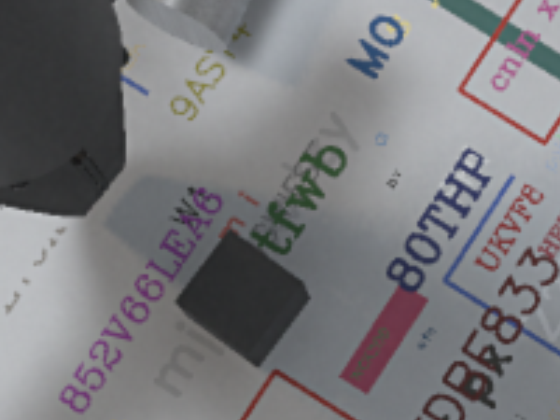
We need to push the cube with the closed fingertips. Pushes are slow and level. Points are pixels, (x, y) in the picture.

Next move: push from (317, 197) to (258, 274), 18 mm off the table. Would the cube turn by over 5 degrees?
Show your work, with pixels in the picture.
In the picture, it goes mostly down.
The center of mass is at (244, 299). Projected to the push's height, it's at (241, 296).
The push's line passes through the center of mass.
Pushing down, through the center of mass, slides it with almost no turn.
Answer: No
